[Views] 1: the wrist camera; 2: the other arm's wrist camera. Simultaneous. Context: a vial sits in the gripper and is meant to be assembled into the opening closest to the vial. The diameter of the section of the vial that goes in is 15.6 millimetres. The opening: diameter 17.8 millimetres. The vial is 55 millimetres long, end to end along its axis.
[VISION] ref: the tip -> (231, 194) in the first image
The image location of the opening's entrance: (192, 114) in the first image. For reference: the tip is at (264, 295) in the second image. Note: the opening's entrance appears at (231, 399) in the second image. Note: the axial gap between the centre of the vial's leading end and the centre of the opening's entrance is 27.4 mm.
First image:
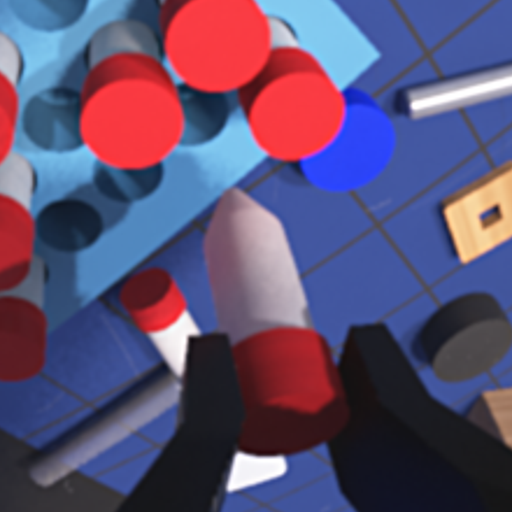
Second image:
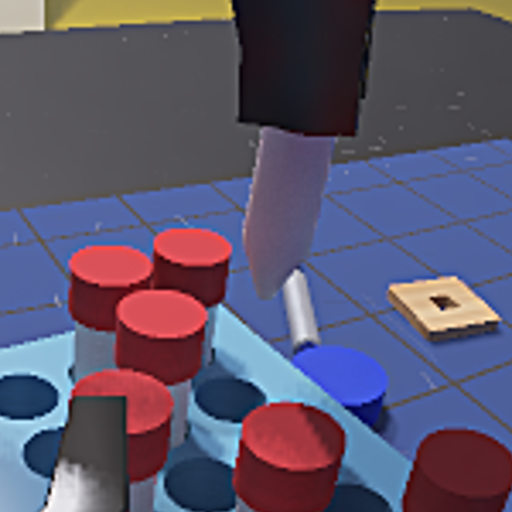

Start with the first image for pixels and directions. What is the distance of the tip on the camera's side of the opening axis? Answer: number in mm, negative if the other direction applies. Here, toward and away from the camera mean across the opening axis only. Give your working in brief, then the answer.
The first image: tip at (231, 194), opening at (192, 114)
The second image: tip at (264, 295), opening at (231, 399)
Let g be the gap along the axis, d the offset away from the first image's camera, and s the offset to the right in the first image
s ≈ 3.2 mm
In the first image it looks 17.9 mm out along the axis: 0.5 g + 0.86 d - 0.02 s = 17.9
In the second image it looks 24.2 mm out along the axis: 0.79 g + 0.12 d + 0.6 s = 24.2
Solving: g = 27.5 mm, d = 4.9 mm
=> -4.9
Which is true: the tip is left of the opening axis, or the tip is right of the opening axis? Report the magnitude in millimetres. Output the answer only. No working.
Right, 3.2 mm
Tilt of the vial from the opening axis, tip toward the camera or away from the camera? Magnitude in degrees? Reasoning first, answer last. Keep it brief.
Tip at (231, 194)
50 mm back along its center line: (282, 399)
If it were straight, that would be at (285, 388)
The difference has a component of 10.7 px away from the camera
At about 3.72 px/mm, that's 10.7 / 3.72 = 2.9 mm
Its rear end leans asin(2.9 / 50) = 3° that way, so its tip points toward the camera
=> Toward, 3°
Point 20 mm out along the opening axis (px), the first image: (205, 160)
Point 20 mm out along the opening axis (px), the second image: (241, 330)
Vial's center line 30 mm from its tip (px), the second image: (290, 176)
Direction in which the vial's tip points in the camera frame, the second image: [-0.12, 0.92, 0.37]
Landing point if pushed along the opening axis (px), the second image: (249, 391)
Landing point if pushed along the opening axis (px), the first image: (210, 127)
